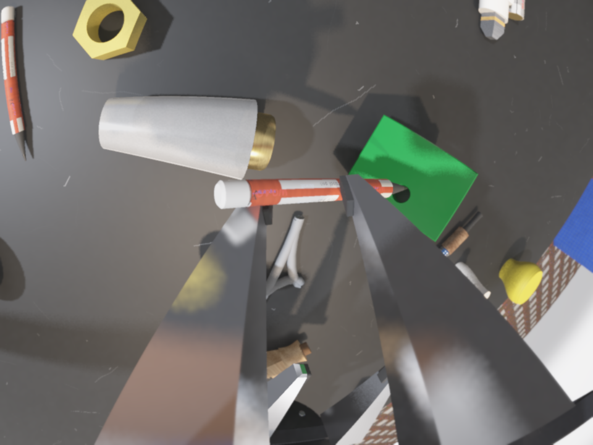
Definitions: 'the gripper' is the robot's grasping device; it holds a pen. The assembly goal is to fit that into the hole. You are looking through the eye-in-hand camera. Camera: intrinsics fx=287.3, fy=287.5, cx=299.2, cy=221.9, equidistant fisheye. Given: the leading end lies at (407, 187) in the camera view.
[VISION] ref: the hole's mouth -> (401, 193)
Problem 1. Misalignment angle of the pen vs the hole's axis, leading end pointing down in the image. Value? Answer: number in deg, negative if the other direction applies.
-3
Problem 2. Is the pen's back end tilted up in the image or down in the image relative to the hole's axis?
Down
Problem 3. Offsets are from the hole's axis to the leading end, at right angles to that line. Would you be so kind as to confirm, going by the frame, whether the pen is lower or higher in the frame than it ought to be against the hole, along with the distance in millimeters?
Higher, 2.7 mm
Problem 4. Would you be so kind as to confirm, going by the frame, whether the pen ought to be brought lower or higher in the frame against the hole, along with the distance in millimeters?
Lower, 2.7 mm
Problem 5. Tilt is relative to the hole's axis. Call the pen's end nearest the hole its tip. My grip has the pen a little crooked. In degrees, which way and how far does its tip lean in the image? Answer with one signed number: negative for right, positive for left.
-32°
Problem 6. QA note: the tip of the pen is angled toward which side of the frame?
Right
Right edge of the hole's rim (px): (410, 193)
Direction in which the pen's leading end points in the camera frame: [0.82, -0.10, 0.57]
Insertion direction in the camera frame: [0.39, -0.07, 0.92]
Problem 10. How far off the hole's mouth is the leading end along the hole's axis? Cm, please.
Unclear from nearly end-on: probably 0.00 to 1.50 cm. A look from the side would settle it.
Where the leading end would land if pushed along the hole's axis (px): (407, 188)
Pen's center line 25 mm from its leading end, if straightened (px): (405, 185)
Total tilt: 32°
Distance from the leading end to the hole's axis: 0.46 cm
